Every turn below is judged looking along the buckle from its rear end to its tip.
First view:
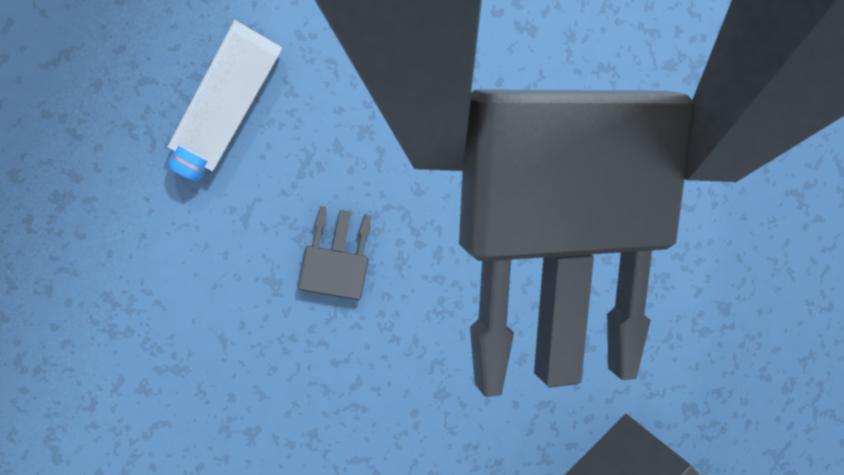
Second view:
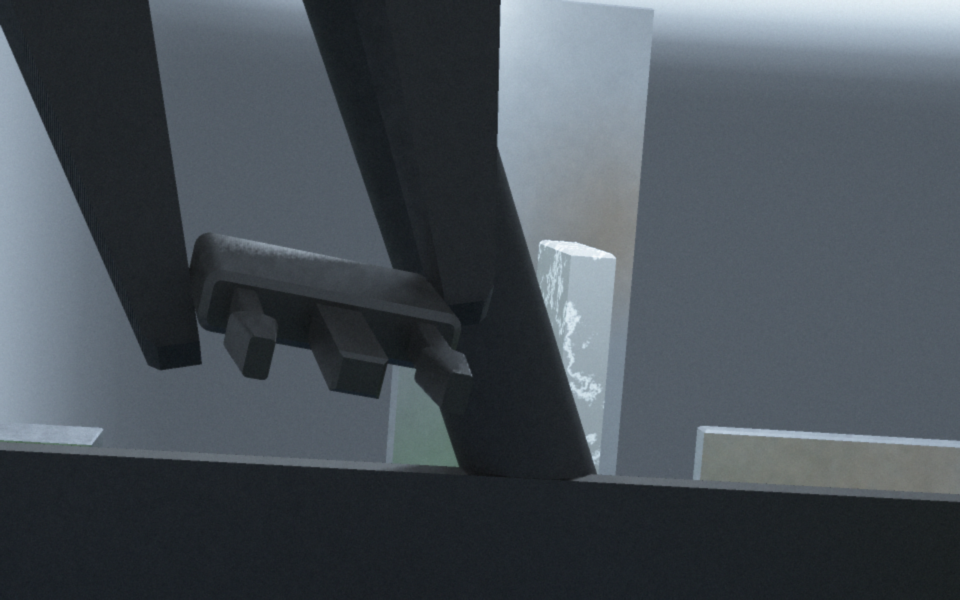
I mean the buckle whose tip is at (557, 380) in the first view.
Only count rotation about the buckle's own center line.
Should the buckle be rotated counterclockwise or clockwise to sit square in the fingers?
clockwise

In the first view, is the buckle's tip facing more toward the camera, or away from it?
away

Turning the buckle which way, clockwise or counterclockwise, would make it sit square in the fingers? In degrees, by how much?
clockwise, 19.3°
